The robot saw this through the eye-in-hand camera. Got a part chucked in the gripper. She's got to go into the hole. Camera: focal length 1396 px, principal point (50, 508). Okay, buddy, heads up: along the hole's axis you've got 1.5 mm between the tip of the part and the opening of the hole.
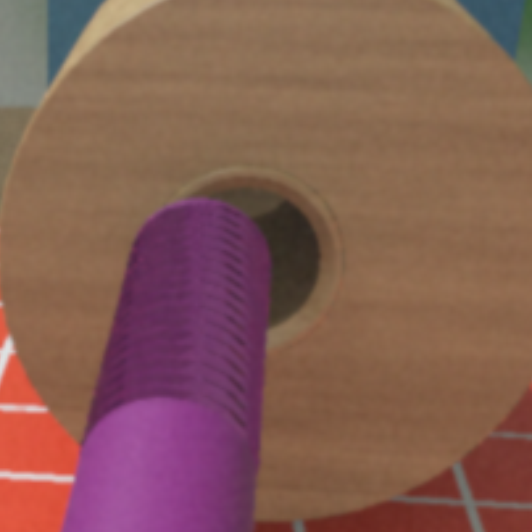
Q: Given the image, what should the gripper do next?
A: Tilt the part's rear end 2° right and 8° toward the camera, pivoting on its tip. Shift the part 6.1 mm right and 1.1 mm away from the camera. Then slide it straight in.
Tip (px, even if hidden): (199, 262)
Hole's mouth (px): (243, 267)
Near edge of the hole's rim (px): (246, 191)
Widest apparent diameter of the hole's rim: 155 px
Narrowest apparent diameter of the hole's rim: 147 px
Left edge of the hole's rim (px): (166, 266)
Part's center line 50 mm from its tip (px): (168, 463)
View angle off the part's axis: 26°
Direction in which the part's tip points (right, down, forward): [0.15, -0.58, 0.80]
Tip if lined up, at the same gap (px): (243, 270)
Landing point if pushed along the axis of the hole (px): (199, 259)
